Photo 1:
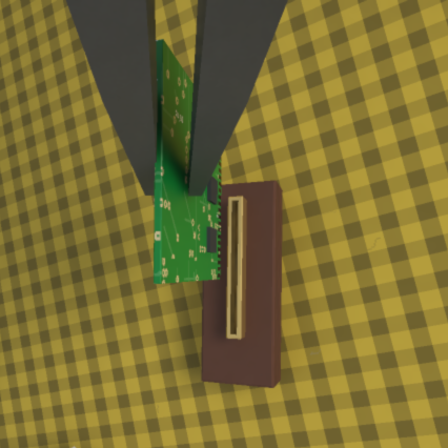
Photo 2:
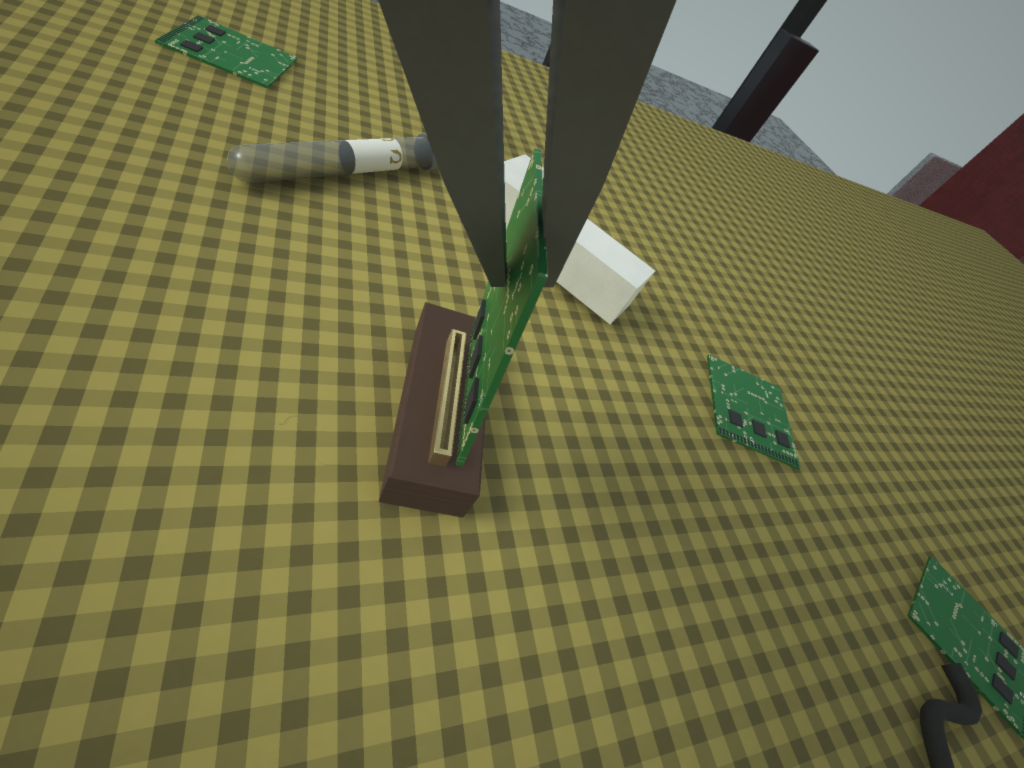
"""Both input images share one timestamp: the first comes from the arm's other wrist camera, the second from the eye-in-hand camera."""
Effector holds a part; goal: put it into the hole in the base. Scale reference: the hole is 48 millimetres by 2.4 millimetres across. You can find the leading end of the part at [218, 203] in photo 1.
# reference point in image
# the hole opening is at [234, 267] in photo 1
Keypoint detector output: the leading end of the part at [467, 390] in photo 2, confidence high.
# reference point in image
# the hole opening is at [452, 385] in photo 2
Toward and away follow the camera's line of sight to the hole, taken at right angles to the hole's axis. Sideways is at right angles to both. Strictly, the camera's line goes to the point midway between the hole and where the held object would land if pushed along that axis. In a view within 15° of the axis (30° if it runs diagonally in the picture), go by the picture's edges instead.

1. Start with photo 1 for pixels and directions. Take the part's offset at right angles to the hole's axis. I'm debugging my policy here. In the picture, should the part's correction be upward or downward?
Downward
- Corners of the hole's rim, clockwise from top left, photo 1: [231, 200], [238, 200], [236, 334], [230, 334]
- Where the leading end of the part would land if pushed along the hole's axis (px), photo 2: [444, 433]
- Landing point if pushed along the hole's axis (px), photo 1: [235, 215]
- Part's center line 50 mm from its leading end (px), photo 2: [530, 225]
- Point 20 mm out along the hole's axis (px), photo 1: [218, 263]
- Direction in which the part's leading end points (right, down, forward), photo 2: [-0.31, 0.64, 0.70]
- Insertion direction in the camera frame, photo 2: [-0.37, 0.59, 0.72]
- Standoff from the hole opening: 22.1 mm
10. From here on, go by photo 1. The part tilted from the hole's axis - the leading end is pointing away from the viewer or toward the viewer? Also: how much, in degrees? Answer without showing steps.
Away, 4.6°
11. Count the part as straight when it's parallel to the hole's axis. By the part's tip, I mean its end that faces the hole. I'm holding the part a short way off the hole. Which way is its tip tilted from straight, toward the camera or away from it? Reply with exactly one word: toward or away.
away
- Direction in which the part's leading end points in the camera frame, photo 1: [0.33, -0.03, 0.94]
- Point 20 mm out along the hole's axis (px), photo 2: [471, 345]
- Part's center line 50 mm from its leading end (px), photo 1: [166, 168]
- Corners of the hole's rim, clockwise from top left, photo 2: [455, 332], [462, 334], [447, 450], [439, 448]
